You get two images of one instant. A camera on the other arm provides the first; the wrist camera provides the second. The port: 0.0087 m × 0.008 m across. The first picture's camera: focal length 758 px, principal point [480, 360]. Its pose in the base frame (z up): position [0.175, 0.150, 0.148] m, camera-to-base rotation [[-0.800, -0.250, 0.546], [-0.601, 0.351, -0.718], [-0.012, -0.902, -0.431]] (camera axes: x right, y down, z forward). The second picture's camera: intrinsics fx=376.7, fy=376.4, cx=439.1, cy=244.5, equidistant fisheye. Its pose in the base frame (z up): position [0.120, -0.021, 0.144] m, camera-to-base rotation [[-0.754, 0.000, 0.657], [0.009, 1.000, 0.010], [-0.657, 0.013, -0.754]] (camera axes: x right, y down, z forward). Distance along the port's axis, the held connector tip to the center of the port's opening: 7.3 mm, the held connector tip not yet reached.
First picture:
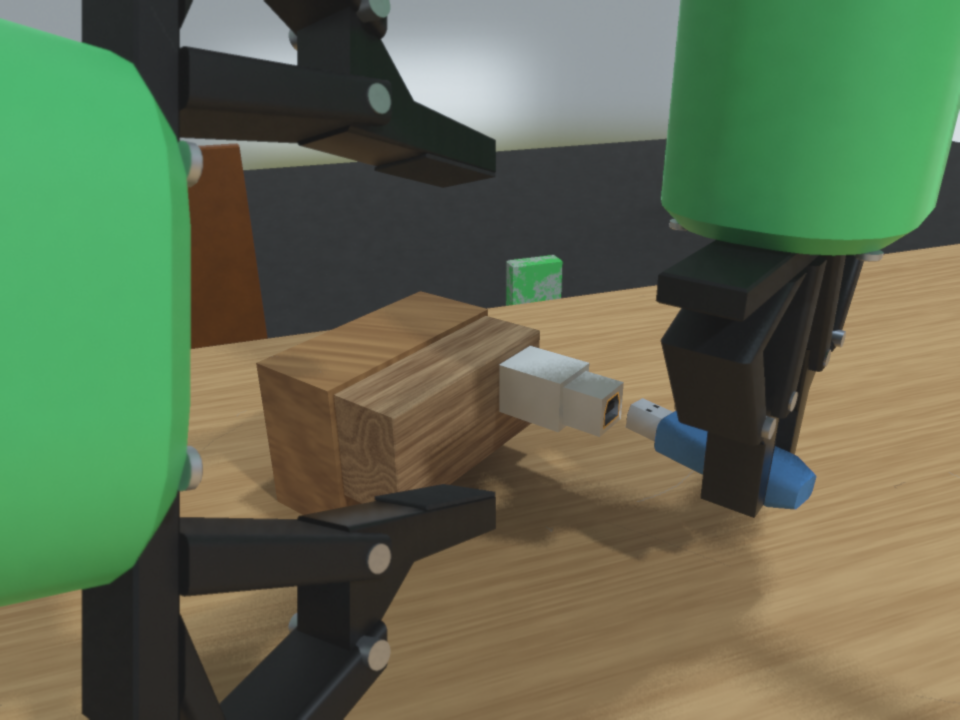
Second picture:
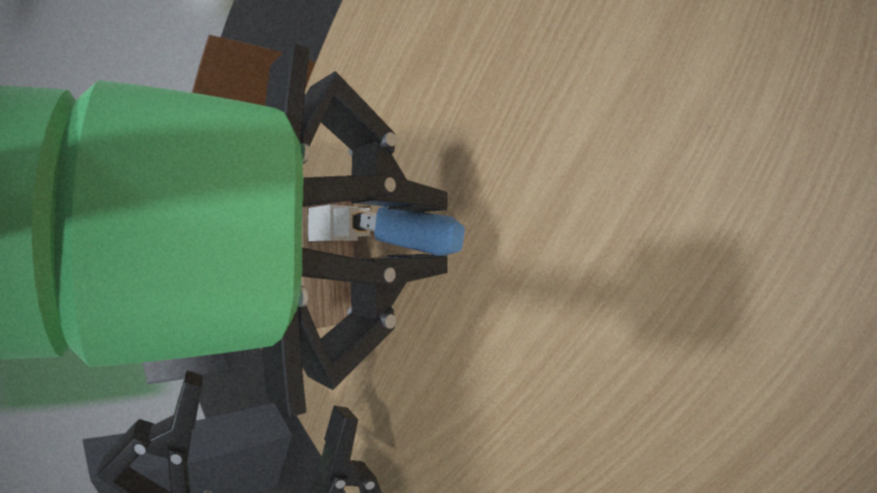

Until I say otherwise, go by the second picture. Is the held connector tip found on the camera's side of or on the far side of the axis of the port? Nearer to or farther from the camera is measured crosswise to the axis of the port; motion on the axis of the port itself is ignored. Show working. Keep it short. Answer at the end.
The second picture: tip at [366, 220], port at [359, 221]
The first picture: tip at [634, 411], port at [611, 409]
Let g be the gap along the axis, d the offset away from the second picture's camera, and s the offset downward in the second picture
s ≈ -0.3 mm
In the second picture it looks 3.2 mm out along the axis: 0.6 g + 0.8 d = 3.2
In the first picture it looks 6.5 mm out along the axis: 0.92 g + 0.23 d - 0.31 s = 6.5
Solving: g = 7.3 mm, d = -1.5 mm
Answer: camera's side
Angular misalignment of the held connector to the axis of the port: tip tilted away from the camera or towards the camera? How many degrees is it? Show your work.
If it were straight, the held connector would be seen about 38° from end-on
It's seen about 40° from end-on
Its tail end leans 40 - 38 = 2° away from the camera, so its tip points towards the camera
Answer: 2° towards
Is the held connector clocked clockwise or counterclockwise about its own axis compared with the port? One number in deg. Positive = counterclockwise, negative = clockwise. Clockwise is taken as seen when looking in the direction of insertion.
-1
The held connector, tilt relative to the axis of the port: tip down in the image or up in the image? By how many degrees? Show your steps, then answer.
Tip at [366, 220]
50 mm back along its center line: [453, 237]
If it were straight, that would be at [451, 214]
The difference has a component of 23.6 px down in the image
At about 2.74 px/mm, that's 23.6 / 2.74 = 8.6 mm
Its tail end leans asin(8.6 / 50) = 10° that way, so its tip points up in the image
Answer: 10° up
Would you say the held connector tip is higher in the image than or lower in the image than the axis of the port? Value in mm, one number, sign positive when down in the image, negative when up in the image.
-0.3
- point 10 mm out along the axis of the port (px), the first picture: [642, 419]
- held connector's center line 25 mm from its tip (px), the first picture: [710, 447]
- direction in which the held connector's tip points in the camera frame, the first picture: [-0.69, -0.34, 0.64]
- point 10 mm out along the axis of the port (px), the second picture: [372, 220]
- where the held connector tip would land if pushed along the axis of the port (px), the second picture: [357, 221]
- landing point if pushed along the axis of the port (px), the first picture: [612, 404]
